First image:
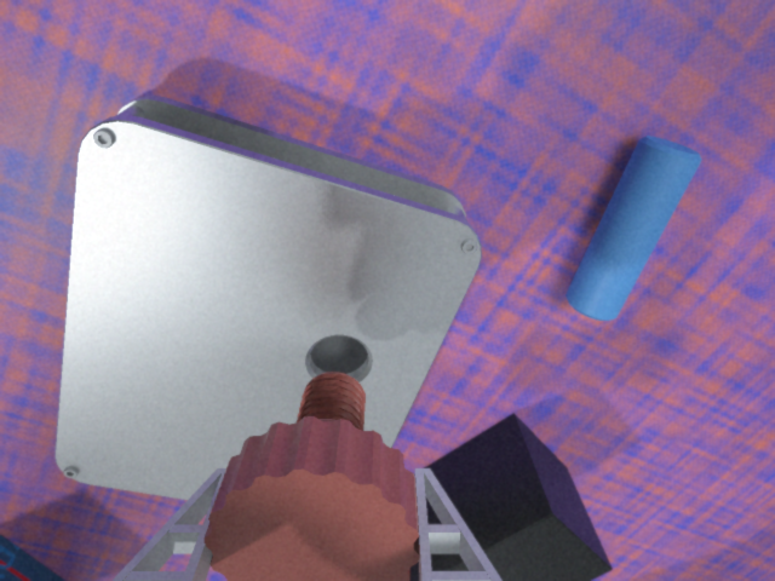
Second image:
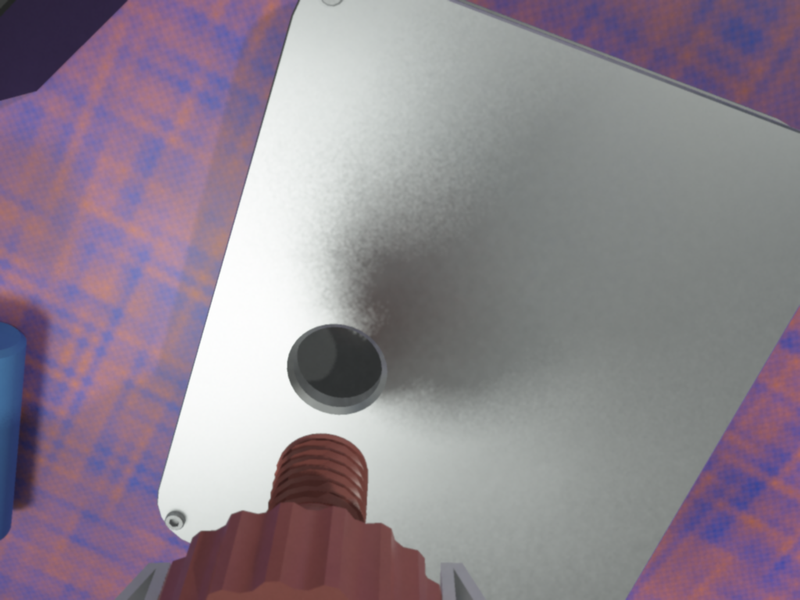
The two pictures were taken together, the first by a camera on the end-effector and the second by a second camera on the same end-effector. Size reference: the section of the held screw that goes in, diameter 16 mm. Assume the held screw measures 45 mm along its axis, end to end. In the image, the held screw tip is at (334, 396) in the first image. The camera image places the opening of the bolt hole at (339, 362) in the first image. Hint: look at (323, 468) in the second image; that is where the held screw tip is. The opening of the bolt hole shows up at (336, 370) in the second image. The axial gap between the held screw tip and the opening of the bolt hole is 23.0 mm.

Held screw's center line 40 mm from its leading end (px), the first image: (315, 527)
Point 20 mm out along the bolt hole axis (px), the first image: (339, 409)
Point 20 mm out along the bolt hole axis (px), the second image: (319, 422)
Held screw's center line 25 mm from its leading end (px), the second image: (308, 577)
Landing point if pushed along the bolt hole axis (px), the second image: (341, 403)
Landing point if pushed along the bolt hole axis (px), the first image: (335, 342)
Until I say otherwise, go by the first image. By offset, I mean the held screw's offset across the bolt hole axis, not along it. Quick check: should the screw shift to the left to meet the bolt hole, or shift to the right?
It should shift to the right.
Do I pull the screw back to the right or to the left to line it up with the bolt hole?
right
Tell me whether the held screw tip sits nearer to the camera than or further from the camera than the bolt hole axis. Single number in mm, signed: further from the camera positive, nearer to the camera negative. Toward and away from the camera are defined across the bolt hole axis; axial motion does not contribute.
-7
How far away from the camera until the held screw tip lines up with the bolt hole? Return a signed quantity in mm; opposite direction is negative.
7
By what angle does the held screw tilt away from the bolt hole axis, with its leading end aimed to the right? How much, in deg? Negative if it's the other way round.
4.4
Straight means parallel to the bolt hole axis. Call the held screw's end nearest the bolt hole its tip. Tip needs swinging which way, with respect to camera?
Toward the camera.
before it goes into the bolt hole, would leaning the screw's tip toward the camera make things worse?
no
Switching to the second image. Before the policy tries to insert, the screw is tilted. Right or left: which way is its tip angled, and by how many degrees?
Left, 5.3 degrees
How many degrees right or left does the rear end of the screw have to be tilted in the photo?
5.3° left.
